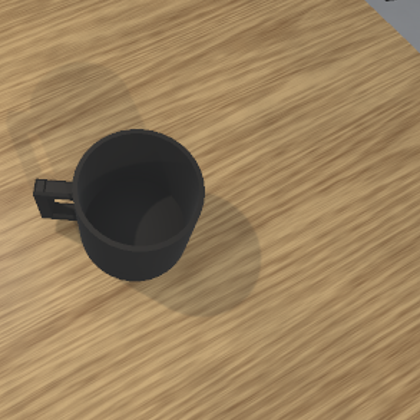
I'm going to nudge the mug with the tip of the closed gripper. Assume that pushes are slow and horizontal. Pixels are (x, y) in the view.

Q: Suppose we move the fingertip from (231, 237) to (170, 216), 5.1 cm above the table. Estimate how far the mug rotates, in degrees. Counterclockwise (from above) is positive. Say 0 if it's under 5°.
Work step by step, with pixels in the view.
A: In the view, it goes mostly left.
The center of mass is at (127, 211). Projected to the push's height, it's at (128, 202).
The push's line passes through the center of mass.
Pushing left, through the center of mass, slides it with almost no turn.
Answer: 0
